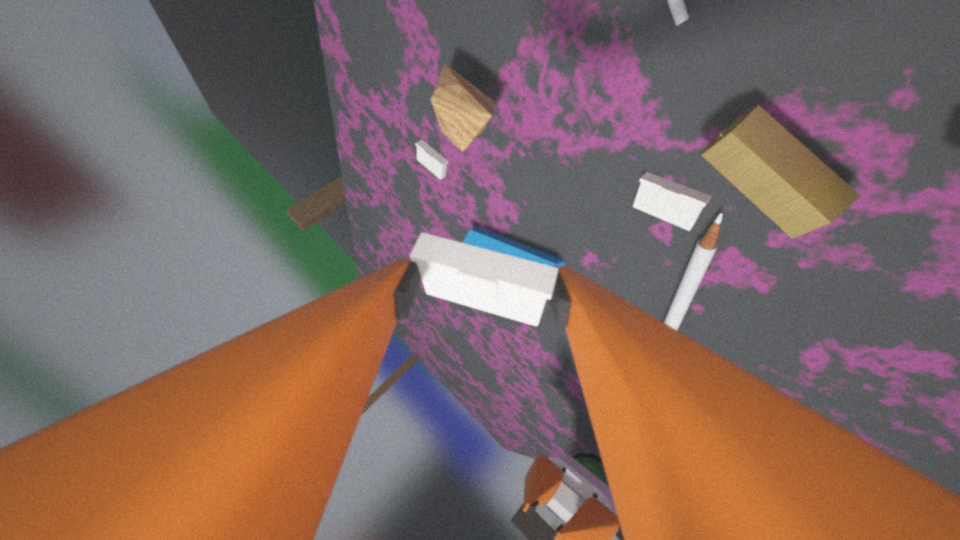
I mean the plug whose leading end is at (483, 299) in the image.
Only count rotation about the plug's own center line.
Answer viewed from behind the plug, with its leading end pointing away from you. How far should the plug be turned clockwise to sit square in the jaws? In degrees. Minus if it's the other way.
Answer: -16
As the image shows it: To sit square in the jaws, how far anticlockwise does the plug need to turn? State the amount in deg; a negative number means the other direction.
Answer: 16
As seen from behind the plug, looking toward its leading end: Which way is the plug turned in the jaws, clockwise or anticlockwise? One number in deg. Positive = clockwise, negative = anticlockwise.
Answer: 16
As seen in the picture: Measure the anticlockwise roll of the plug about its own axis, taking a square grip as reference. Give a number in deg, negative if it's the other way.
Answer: -16
